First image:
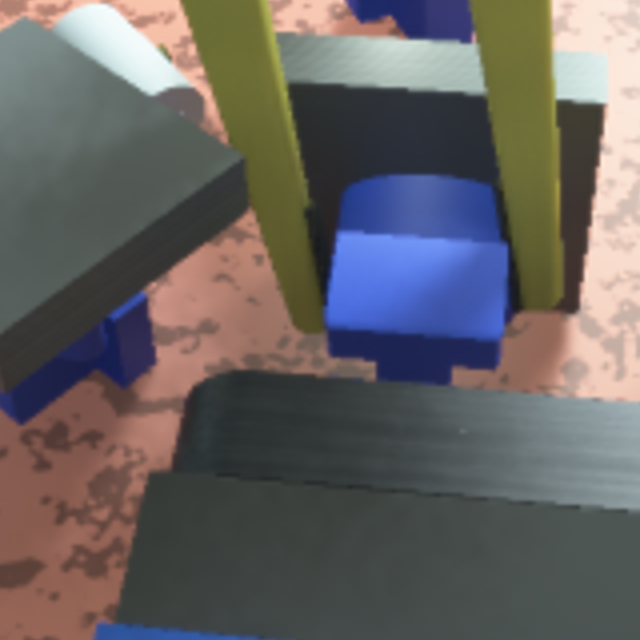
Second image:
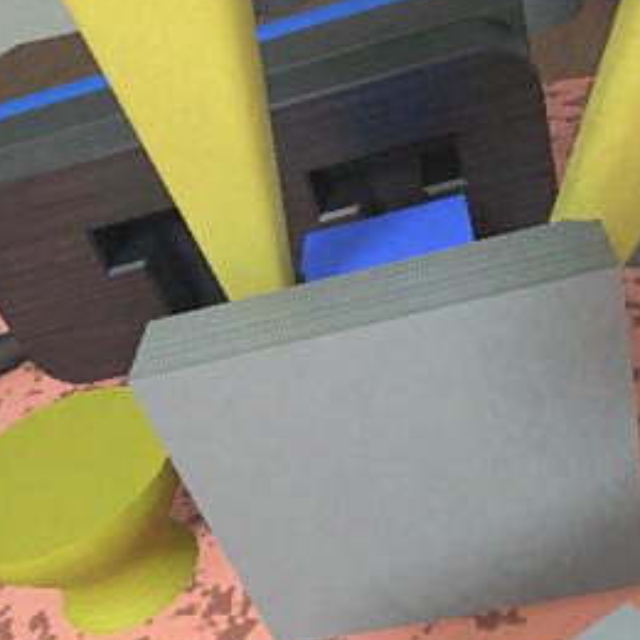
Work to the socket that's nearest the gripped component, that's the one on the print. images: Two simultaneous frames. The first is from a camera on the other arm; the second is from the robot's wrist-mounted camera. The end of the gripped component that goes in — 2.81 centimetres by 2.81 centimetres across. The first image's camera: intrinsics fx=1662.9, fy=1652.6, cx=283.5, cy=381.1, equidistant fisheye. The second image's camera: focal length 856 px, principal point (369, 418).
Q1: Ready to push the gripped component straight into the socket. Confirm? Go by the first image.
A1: Yes. It's lined up and straight, so push it straight in.
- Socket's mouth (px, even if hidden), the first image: (400, 497)
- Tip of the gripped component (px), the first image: (411, 386)
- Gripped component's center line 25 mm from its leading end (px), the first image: (423, 274)
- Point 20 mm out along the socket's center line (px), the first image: (412, 397)
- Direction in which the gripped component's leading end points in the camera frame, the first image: [-0.13, 0.78, -0.61]
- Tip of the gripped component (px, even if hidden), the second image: (403, 279)
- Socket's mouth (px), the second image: (398, 223)
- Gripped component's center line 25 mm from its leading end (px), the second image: (408, 359)
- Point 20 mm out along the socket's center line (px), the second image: (401, 273)
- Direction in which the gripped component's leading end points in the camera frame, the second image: [0.00, -0.63, 0.77]
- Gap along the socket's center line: 22 mm
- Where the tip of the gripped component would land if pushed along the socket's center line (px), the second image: (399, 223)
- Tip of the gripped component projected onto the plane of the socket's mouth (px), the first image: (398, 497)
